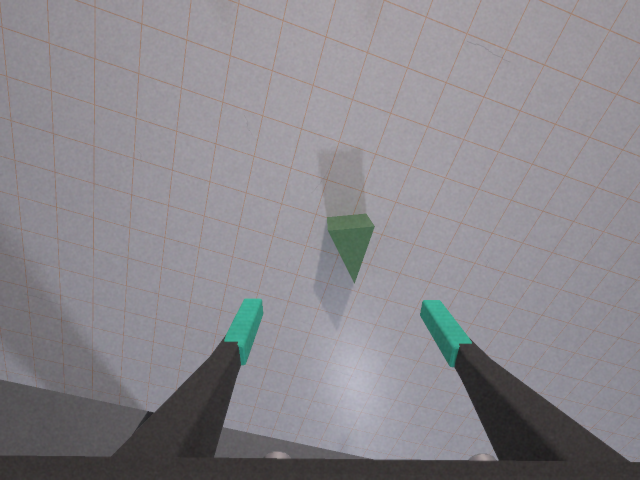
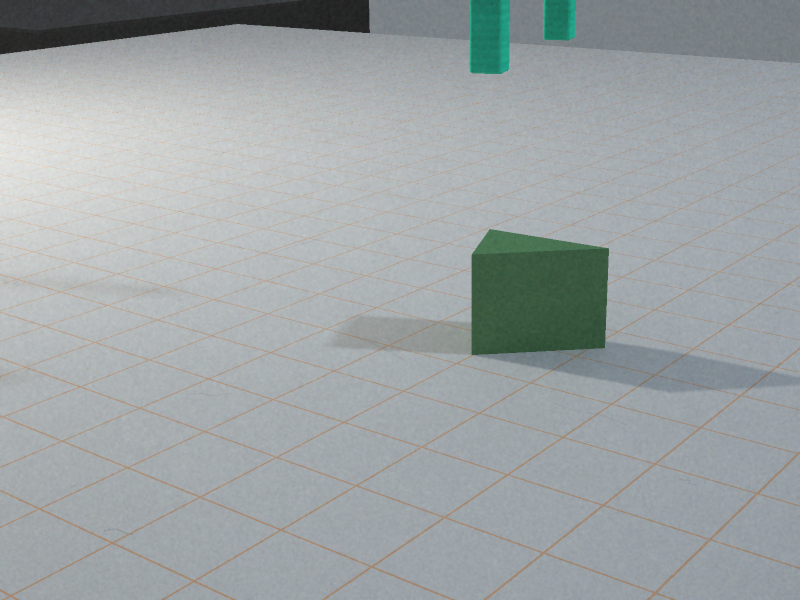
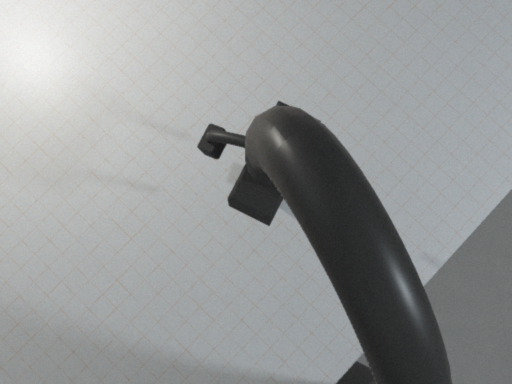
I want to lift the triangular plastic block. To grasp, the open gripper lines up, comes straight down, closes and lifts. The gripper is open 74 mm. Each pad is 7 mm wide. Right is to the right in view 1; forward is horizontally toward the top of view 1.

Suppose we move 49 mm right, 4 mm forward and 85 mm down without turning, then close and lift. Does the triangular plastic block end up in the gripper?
No.

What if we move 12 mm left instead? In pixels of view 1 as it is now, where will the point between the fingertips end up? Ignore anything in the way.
[315, 307]

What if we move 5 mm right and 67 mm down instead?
[341, 252]
